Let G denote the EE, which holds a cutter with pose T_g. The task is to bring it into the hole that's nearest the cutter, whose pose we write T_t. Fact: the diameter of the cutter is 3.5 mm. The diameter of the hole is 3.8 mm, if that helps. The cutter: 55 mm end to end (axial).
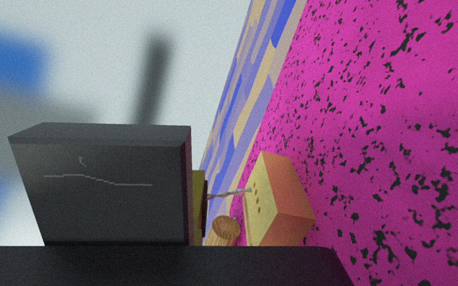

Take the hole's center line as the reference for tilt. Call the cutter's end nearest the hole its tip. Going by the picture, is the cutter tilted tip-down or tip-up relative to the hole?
tip-up
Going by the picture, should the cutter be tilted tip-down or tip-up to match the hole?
tip-down
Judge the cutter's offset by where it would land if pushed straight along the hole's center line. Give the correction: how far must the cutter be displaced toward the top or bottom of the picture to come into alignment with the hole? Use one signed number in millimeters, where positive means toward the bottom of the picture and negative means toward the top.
+1.0 mm
